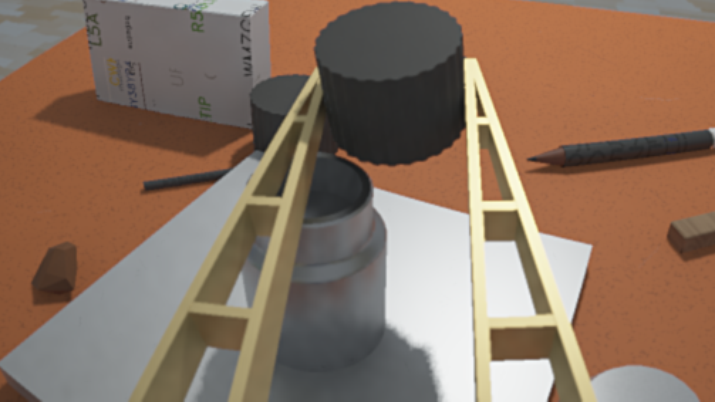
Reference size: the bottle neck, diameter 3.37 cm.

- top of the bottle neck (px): (309, 185)
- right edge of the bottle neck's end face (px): (371, 186)
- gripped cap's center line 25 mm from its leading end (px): (389, 46)
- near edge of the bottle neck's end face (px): (305, 224)
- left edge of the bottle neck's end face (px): (248, 183)
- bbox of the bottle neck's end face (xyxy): [247, 152, 370, 223]
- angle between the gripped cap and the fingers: 90°
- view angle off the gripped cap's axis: 51°
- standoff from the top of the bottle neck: 6.6 mm
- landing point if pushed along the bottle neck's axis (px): (397, 139)
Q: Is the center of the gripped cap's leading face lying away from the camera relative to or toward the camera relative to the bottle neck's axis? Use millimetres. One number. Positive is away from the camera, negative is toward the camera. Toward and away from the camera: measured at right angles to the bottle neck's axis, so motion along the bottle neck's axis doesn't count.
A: 23.6
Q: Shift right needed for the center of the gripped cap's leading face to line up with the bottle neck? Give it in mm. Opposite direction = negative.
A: -24.5
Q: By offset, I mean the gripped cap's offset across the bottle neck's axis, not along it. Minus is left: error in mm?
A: 24.5 mm
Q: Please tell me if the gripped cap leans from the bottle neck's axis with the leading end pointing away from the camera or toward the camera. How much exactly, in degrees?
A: away, 9°
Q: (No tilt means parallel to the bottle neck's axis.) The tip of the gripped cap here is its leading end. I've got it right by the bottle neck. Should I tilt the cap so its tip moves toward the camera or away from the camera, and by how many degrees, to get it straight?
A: Tip toward the camera, 9°
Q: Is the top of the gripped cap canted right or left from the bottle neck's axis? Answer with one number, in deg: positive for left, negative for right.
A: 9
